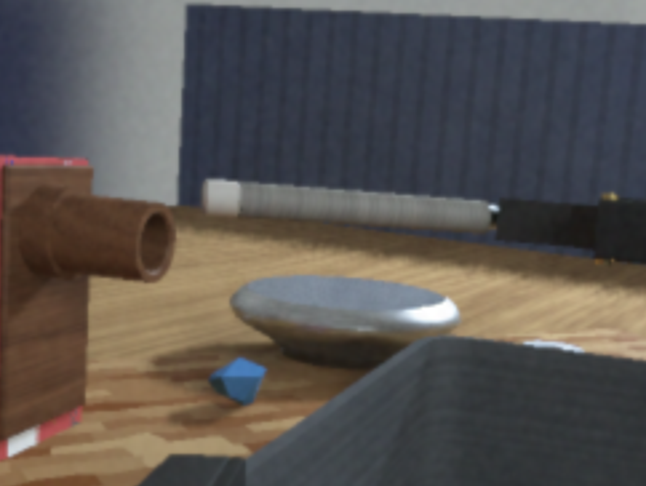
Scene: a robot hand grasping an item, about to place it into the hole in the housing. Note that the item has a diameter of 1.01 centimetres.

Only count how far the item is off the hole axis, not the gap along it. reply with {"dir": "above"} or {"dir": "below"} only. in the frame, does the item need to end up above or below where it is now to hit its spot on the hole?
{"dir": "below"}
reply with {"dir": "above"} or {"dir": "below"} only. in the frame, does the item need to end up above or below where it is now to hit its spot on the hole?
{"dir": "below"}
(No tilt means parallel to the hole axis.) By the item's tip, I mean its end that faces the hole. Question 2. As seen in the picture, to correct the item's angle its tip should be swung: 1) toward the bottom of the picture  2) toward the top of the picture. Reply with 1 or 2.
2
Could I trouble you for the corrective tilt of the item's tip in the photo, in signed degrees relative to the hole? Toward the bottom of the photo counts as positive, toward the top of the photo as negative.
-3°
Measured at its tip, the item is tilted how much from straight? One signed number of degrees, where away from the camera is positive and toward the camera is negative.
-29°
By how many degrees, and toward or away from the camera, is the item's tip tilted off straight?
29 degrees, toward the camera.
